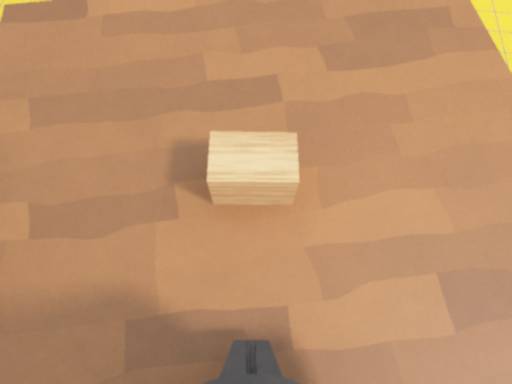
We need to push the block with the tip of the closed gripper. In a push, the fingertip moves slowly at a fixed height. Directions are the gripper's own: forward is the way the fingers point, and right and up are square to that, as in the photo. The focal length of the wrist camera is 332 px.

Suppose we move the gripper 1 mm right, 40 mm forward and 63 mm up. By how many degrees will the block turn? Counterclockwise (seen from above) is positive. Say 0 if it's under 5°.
0

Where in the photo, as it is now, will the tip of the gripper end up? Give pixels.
[252, 187]

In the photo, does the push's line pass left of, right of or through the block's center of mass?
Through it
